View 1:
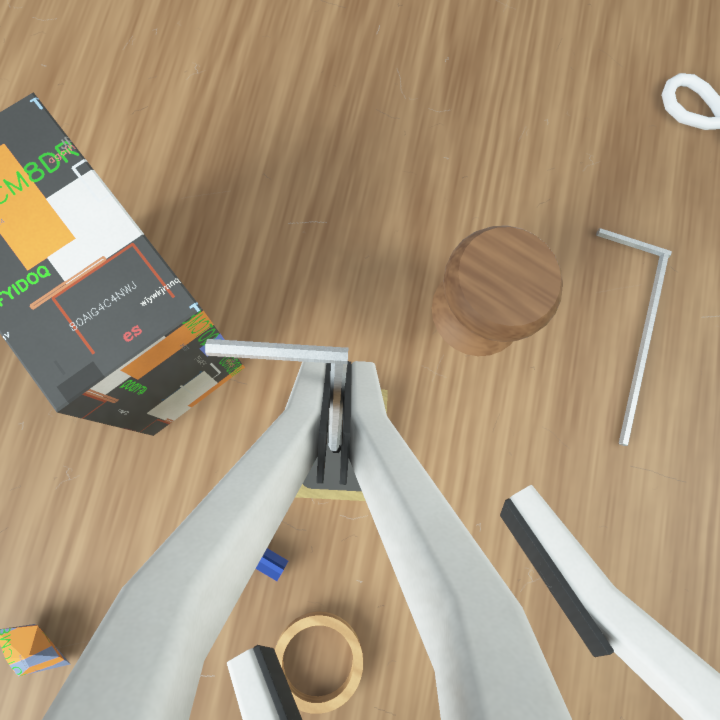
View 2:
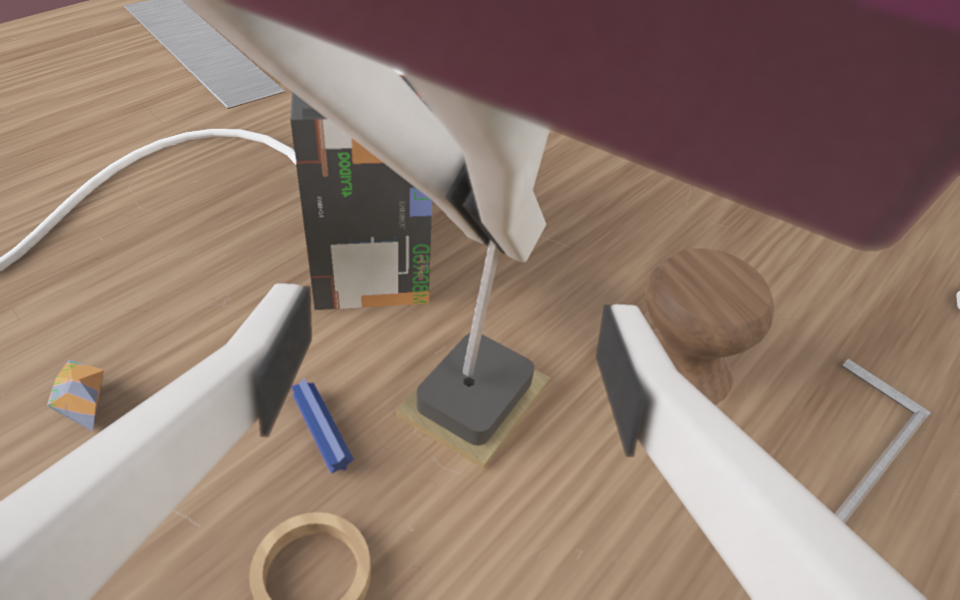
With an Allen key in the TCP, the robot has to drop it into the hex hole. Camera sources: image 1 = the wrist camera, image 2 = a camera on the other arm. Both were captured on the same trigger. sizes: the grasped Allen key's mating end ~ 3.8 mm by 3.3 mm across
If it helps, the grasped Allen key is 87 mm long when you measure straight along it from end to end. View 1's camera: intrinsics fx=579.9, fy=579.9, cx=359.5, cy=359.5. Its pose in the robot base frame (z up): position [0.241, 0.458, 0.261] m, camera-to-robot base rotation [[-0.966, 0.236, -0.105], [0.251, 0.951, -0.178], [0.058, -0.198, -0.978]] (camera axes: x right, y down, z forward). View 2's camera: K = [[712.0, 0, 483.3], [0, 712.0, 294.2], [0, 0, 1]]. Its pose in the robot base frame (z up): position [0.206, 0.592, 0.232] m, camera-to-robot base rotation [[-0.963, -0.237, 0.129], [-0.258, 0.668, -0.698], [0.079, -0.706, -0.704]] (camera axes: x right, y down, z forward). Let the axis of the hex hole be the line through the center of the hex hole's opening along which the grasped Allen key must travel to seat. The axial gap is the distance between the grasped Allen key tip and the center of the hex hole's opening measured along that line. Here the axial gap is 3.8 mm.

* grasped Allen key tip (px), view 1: [333, 446]
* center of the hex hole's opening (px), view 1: [336, 448]
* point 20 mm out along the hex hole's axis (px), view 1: [337, 445]
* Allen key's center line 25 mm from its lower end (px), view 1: [335, 427]
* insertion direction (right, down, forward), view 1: [-0.06, 0.20, 0.98]
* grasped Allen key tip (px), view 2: [467, 372]
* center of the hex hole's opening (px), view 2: [469, 381]
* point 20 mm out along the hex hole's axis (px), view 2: [473, 342]
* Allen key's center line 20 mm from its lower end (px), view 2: [477, 325]
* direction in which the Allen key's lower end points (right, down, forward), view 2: [-0.17, 0.80, 0.57]
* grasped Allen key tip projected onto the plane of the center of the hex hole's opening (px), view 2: [467, 380]
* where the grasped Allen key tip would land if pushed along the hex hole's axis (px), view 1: [333, 447]
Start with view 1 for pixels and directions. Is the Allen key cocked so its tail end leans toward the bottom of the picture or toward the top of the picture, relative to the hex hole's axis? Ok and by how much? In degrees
11 degrees up
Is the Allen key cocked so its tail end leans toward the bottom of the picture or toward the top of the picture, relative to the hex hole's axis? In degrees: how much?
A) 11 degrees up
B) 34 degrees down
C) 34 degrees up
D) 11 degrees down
A
